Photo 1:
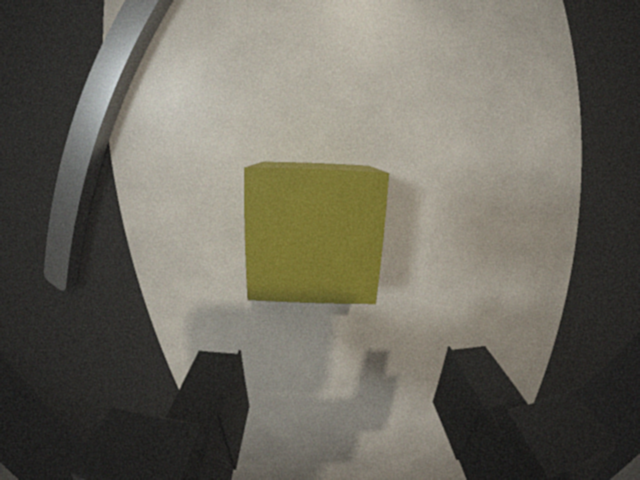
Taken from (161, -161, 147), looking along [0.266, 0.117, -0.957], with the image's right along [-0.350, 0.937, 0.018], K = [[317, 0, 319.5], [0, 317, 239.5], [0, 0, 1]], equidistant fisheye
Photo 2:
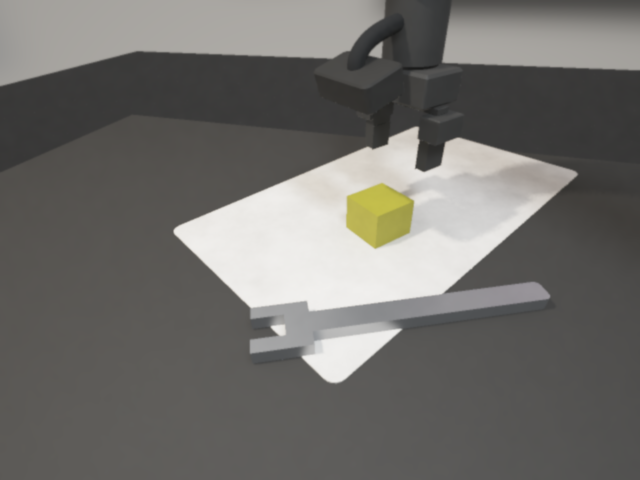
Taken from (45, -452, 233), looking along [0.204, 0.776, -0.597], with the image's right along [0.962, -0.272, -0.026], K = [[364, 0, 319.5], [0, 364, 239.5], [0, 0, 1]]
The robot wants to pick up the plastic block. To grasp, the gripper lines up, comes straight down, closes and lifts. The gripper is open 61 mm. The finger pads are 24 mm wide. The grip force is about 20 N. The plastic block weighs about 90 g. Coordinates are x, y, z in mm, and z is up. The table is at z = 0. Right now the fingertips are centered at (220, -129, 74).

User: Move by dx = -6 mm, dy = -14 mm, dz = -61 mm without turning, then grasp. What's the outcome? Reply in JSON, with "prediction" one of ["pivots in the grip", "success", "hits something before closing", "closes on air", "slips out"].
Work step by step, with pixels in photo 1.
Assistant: Open fingertips: (245, 272) and (377, 273)
Their height above the table: 13 mm
Way in: clear.
The fingers overlap it by 27 mm from their tips.
Width at the pads: 49 mm
Once gripped, the pads press on it head-on.
Weight: about 90 g
Center of mass: (314, 226), 22 mm horizontally from the middle of where it's gripped
The pads can hold that.
Answer: {"prediction": "success"}
